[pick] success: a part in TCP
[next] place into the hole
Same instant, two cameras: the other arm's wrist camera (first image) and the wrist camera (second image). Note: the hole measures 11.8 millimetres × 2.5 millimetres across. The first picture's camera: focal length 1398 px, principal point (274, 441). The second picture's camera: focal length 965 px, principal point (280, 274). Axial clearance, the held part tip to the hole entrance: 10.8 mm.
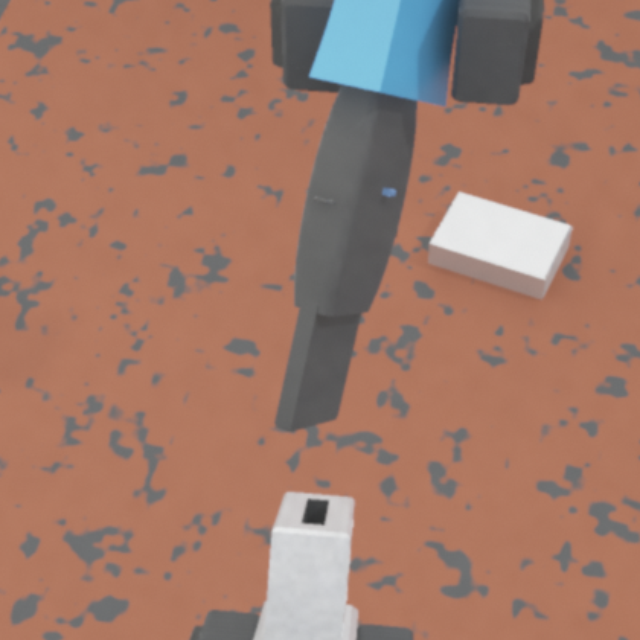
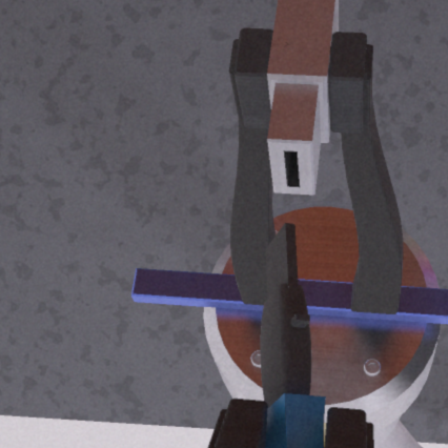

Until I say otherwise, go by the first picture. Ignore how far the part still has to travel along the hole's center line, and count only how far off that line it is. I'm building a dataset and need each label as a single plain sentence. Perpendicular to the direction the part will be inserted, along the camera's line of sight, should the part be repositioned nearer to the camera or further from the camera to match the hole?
It should be repositioned further from the camera.
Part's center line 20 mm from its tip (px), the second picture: (284, 335)
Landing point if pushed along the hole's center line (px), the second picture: (286, 188)
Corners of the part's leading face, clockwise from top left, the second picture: (285, 222), (294, 223), (275, 249), (266, 248)
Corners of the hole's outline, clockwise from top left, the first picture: (307, 498), (329, 500), (324, 525), (300, 523)
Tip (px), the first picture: (306, 423)
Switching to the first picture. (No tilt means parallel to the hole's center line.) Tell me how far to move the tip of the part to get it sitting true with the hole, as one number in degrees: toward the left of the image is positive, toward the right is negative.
-8.1°
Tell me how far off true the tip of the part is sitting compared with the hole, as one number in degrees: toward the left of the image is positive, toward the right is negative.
8.1°
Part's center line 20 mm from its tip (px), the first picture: (349, 232)
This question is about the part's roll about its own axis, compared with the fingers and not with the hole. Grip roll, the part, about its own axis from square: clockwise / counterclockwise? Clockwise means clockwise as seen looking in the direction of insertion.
Clockwise
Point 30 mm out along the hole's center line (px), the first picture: (337, 234)
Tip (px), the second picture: (280, 236)
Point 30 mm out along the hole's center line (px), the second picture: (274, 314)
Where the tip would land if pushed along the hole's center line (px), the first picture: (298, 524)
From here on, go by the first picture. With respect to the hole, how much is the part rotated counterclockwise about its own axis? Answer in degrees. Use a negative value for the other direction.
-22.8
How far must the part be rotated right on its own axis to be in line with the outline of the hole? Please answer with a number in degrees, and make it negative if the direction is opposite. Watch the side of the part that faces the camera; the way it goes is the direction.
22.8
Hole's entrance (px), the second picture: (292, 169)
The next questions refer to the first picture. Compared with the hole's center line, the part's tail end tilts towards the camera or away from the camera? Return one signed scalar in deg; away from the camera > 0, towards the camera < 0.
-3.4
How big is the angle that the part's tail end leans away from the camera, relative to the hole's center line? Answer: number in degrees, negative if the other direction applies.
-3.4
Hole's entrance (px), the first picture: (315, 511)
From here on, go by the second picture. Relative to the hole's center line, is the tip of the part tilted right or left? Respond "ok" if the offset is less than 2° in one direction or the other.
Left
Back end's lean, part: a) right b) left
a
